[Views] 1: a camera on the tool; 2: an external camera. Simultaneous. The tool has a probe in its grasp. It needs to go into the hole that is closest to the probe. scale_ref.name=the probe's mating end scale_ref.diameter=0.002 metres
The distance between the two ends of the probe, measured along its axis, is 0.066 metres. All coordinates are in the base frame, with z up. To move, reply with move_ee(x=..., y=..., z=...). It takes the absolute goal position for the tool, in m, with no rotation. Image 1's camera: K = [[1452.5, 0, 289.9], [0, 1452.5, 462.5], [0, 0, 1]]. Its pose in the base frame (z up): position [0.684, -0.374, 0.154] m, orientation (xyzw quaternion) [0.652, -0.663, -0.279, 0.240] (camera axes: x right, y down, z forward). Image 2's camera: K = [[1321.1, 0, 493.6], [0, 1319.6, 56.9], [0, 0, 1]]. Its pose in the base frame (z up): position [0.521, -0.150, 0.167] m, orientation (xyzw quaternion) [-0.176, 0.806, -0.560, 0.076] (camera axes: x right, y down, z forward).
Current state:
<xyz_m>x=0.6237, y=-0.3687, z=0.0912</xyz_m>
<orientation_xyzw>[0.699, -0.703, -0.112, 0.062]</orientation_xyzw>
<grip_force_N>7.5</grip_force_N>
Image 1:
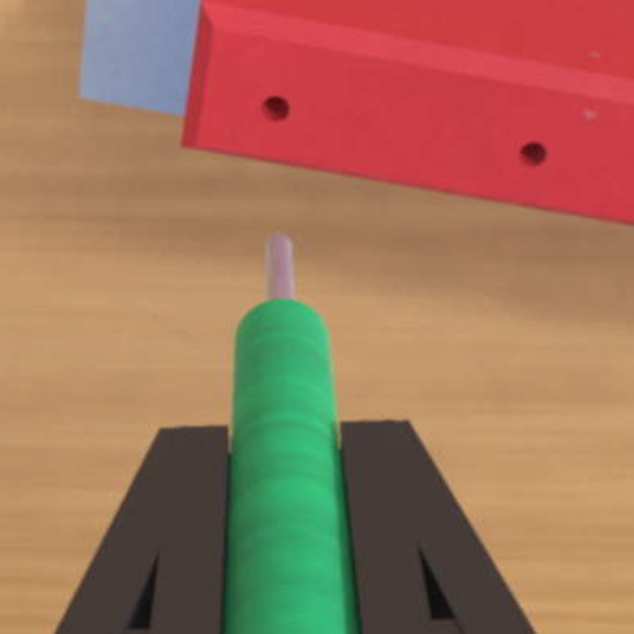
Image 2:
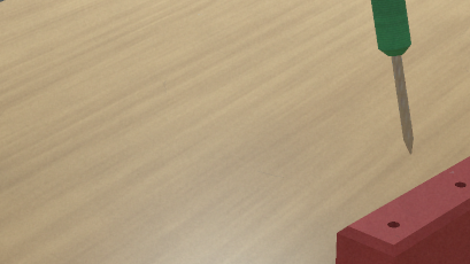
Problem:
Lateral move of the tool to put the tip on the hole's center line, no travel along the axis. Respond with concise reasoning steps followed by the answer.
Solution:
Now at x=0.6237, y=-0.3687, z=0.0912
Move by x=0.0024, y=0.0010, z=0.0000
x: 0.6237 + 0.0024 = 0.6261
y: -0.3687 + 0.0010 = -0.3677
z: 0.0912 + 0.0000 = 0.0912
So: move_ee(x=0.6261, y=-0.3677, z=0.0912)
